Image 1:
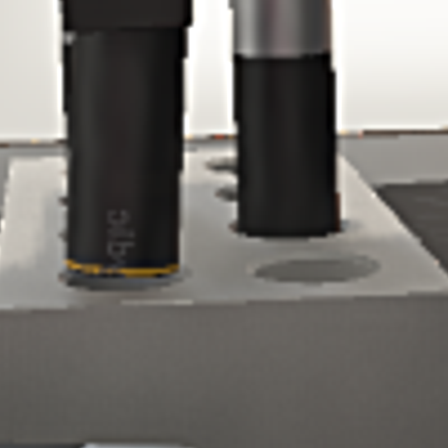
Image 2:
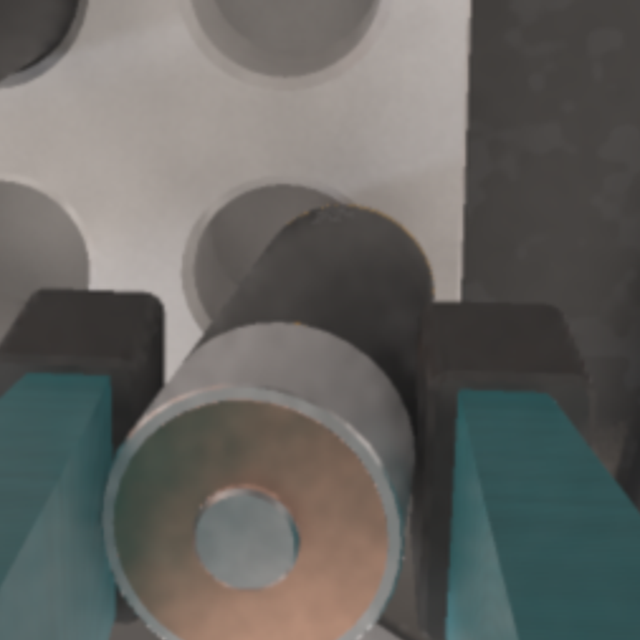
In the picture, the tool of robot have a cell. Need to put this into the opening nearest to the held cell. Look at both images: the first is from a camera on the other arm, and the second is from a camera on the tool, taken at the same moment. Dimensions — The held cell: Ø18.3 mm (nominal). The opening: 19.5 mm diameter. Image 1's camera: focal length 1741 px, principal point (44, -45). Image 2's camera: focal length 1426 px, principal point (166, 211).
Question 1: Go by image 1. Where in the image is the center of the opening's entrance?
(124, 274)
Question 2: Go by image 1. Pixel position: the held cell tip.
(121, 269)
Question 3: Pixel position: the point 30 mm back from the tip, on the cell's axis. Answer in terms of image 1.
(128, 80)
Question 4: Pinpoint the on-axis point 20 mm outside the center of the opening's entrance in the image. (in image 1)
(119, 152)
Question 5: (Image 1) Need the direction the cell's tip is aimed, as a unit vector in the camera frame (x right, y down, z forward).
[-0.04, 1.00, -0.01]
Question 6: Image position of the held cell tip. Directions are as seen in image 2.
(344, 290)
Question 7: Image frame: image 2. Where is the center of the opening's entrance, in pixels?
(284, 276)
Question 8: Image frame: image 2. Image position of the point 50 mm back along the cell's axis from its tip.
(281, 450)
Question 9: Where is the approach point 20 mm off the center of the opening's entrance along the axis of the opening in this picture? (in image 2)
(270, 340)
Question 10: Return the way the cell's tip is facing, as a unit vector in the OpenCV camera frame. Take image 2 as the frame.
[0.21, -0.17, 0.96]
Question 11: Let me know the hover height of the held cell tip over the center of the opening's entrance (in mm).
2.5 mm
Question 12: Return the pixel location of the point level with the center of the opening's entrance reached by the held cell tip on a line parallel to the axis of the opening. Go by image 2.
(345, 283)
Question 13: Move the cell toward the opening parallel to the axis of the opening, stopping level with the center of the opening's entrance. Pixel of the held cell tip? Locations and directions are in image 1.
(121, 284)
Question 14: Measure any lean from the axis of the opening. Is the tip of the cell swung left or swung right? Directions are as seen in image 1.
It's swung left.
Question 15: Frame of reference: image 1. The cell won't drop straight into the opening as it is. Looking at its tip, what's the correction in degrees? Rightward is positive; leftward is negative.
+5°
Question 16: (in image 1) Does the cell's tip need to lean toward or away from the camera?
It needs to lean away from the camera.
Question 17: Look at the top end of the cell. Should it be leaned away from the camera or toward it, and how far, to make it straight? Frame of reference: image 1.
Toward the camera, 4 degrees
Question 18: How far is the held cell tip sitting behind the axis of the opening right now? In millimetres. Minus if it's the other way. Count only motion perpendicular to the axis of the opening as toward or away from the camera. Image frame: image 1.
-6.4
